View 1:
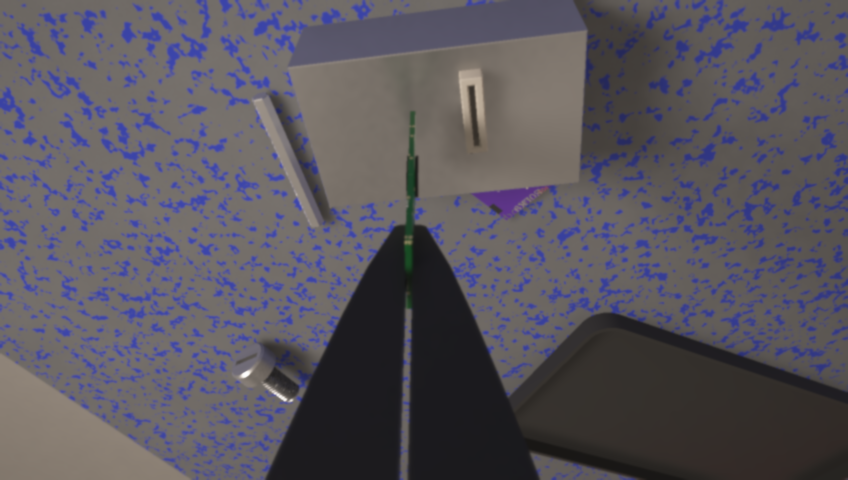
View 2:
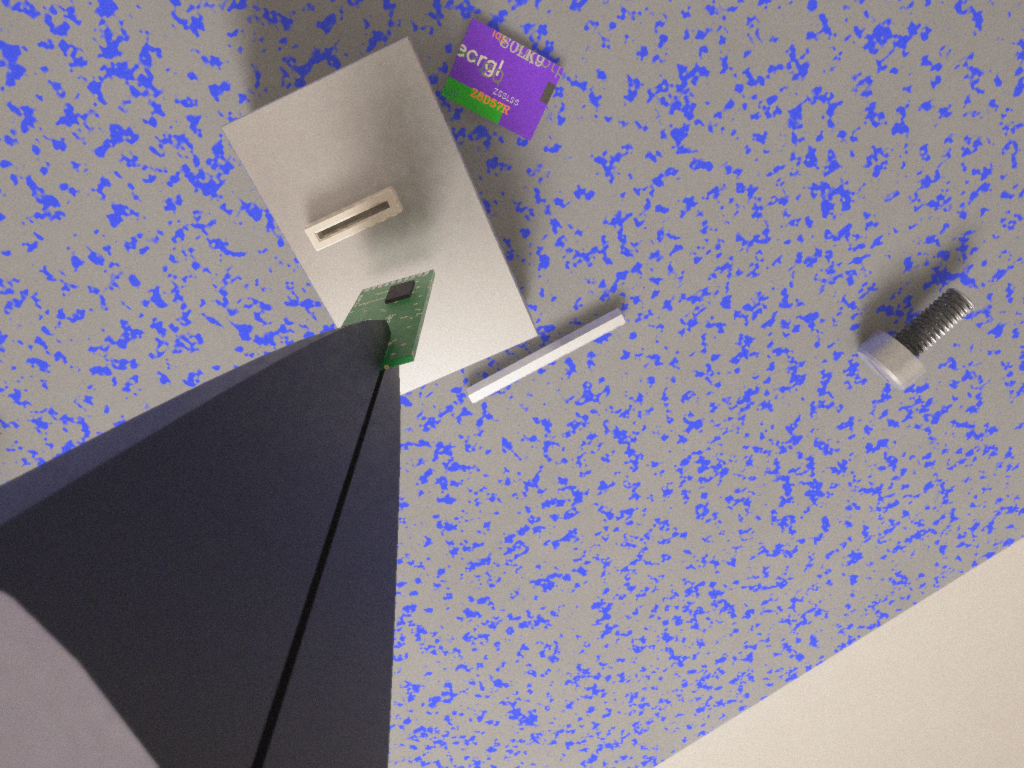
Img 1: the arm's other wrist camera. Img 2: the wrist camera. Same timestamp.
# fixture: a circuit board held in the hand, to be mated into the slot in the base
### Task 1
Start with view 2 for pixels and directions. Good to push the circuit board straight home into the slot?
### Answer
Not yet. Swing the circuit board's back end 3.2 deg right, pivoting on its tip. Roll it 7.5 deg counterclockwise, as seen from its back end. Move the circuit board 11.9 mm left and 17.2 mm up in the image. Then push it straight in.
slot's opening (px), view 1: (474, 117)
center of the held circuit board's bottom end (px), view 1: (413, 141)
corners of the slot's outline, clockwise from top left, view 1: (468, 86), (474, 86), (479, 146), (473, 147)
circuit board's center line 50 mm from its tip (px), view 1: (410, 235)
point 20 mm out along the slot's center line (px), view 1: (478, 152)
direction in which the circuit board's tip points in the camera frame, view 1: [0.00, -0.62, 0.78]
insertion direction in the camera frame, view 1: [0.01, -0.67, 0.75]
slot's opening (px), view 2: (353, 220)
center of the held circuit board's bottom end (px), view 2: (398, 281)
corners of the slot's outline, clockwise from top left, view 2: (316, 233), (386, 201), (389, 207), (319, 239)
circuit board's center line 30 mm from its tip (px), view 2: (385, 314)
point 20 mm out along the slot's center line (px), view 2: (343, 235)
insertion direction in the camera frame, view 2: [-0.09, -0.41, 0.91]
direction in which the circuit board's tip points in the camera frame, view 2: [-0.04, -0.42, 0.91]
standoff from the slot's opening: 3.3 mm
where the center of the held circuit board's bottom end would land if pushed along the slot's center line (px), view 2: (399, 278)
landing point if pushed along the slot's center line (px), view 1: (413, 135)
